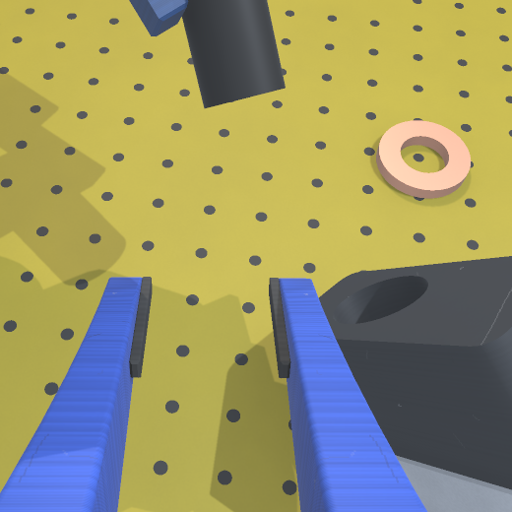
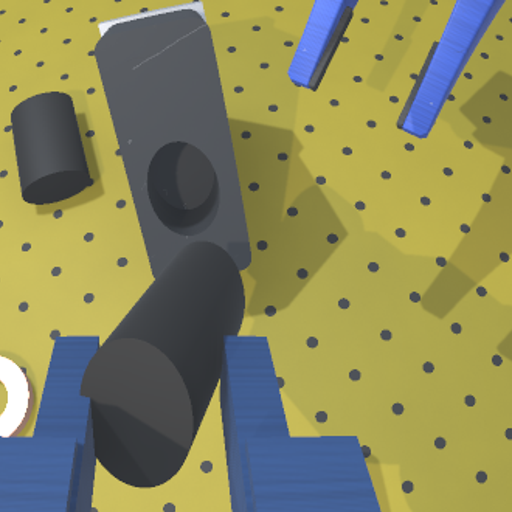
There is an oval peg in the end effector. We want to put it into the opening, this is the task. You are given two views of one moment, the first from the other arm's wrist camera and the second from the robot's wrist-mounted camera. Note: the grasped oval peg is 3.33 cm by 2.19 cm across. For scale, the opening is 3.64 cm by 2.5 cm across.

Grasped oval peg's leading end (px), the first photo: (243, 98)
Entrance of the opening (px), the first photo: (378, 299)
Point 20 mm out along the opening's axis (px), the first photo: (344, 242)
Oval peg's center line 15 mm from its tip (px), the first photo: (231, 43)
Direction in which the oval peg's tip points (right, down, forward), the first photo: [0.24, 0.94, 0.25]
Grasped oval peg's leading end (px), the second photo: (202, 302)
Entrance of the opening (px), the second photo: (183, 190)
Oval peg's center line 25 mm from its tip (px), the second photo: (176, 347)
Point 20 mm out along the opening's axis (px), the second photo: (185, 211)
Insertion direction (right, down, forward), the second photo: [0.00, -0.61, 0.79]
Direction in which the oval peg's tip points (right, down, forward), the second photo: [0.29, -0.49, 0.82]
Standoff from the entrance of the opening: 69.3 mm
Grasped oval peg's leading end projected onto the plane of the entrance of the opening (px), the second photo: (191, 201)
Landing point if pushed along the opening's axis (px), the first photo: (364, 303)
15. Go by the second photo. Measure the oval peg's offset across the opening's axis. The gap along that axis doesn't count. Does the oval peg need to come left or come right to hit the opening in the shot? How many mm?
Left, 2.2 mm
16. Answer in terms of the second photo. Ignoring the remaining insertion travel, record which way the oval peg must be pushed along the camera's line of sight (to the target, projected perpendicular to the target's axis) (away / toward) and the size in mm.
Toward, 4.6 mm
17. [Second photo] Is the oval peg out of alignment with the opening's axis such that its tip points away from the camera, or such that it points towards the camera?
Away
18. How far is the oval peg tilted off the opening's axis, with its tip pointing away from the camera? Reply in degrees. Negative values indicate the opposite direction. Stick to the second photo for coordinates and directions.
8.9
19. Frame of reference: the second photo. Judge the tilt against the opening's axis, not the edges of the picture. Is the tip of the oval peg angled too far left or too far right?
Too far right
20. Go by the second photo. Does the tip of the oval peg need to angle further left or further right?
Further left
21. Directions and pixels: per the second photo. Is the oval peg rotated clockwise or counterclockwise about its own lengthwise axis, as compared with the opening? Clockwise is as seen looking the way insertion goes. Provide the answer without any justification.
Clockwise
